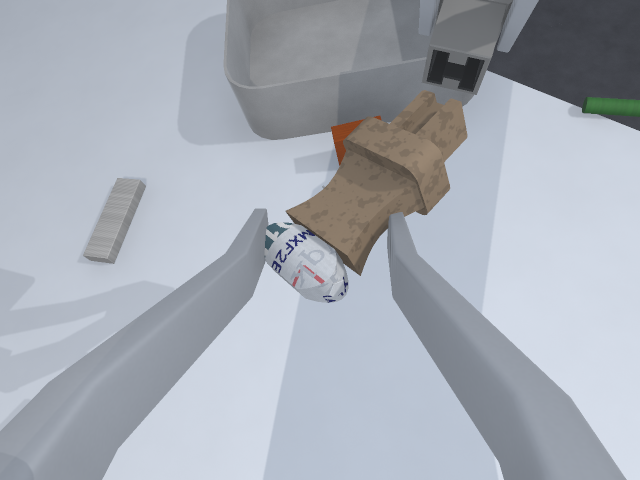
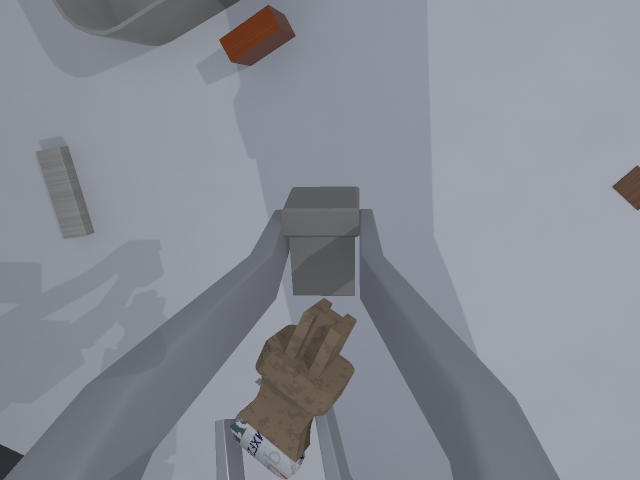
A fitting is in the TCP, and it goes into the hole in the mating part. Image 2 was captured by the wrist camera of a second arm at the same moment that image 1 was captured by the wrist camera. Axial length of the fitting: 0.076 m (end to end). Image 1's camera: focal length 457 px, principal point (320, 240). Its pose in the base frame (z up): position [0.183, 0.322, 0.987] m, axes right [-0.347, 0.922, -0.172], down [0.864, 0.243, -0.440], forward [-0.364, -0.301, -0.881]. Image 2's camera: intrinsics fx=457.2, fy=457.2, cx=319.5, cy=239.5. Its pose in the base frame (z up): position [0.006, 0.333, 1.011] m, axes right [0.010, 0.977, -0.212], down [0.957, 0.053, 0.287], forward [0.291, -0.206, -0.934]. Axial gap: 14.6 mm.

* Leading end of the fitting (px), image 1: (446, 112)
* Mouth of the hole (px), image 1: (453, 71)
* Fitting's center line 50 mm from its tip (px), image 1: (343, 219)
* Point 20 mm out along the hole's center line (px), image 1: (438, 122)
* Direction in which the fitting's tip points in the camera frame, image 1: [0.68, -0.71, 0.17]
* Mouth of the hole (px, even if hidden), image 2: (325, 281)
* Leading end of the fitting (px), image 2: (331, 315)
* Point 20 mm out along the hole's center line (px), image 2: (327, 330)
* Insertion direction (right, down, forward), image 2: [-0.04, -0.91, -0.40]
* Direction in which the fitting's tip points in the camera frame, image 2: [0.38, -0.84, -0.39]
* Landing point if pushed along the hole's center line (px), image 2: (330, 278)
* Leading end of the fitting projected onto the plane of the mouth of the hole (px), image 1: (457, 76)

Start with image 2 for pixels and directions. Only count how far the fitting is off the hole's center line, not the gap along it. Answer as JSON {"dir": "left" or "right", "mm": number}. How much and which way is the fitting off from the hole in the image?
{"dir": "right", "mm": 1.7}

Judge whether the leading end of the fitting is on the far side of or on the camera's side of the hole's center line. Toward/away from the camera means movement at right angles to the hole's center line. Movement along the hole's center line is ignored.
Far side

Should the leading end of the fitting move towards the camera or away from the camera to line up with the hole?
Towards

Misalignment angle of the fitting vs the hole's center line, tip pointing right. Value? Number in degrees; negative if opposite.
24

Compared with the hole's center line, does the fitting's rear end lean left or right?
Left

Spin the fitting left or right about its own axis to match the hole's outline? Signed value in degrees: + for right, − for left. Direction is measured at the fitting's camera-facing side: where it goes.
24

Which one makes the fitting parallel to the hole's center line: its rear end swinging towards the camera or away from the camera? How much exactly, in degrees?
Towards, 1 degree

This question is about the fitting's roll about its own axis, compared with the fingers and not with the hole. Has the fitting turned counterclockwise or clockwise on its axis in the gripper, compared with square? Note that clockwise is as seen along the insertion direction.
Counterclockwise

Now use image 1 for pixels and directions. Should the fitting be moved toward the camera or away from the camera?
toward the camera

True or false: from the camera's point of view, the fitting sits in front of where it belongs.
False
